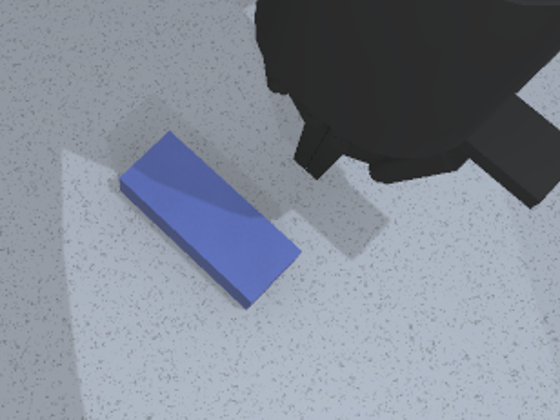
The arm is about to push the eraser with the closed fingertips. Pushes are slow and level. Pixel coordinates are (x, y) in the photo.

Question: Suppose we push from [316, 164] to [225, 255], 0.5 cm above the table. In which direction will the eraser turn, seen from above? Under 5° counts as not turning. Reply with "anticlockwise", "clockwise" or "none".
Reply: clockwise
